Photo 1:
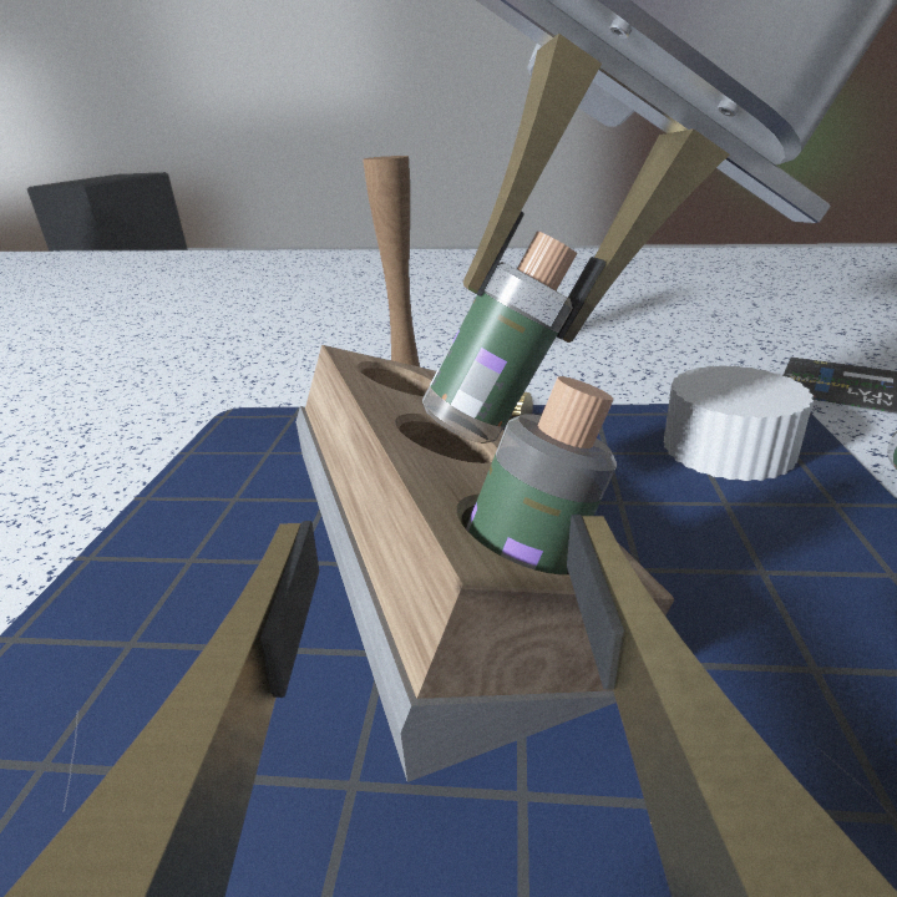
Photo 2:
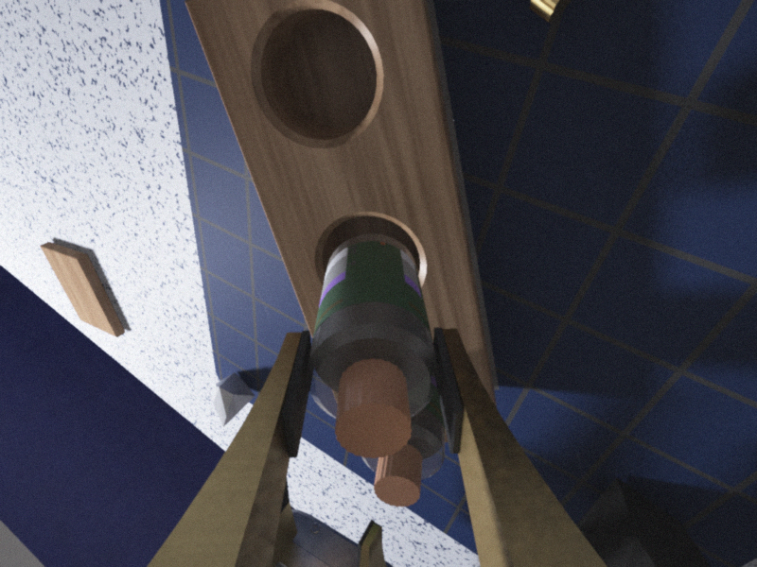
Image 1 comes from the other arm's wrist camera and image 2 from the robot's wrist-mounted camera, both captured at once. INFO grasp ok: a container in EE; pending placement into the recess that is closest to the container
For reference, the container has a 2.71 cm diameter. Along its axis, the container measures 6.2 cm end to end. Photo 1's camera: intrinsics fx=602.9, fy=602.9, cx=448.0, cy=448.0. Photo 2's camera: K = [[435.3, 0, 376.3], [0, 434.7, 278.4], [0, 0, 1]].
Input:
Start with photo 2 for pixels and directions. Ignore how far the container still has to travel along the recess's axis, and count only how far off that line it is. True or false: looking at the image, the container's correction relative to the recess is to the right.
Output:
False

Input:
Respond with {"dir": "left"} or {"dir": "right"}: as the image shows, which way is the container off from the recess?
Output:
{"dir": "right"}

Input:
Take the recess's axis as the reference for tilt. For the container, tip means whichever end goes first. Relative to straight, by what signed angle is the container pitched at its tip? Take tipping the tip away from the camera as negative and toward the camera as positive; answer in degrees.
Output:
-3.2°

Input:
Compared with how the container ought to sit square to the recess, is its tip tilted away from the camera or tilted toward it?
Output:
Away from the camera

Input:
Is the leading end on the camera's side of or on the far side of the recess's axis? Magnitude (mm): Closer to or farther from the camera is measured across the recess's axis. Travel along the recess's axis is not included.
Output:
Camera's side, 0.5 mm
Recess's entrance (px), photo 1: (447, 436)
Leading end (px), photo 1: (457, 424)
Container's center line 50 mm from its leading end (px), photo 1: (535, 281)
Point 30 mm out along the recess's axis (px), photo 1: (478, 349)
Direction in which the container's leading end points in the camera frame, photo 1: [-0.46, 0.84, 0.29]
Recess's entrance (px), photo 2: (369, 265)
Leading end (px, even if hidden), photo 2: (371, 273)
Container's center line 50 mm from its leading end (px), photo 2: (372, 384)
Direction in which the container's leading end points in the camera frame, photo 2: [-0.01, -0.46, 0.89]
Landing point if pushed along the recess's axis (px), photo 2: (374, 265)
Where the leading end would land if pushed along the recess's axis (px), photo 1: (452, 438)
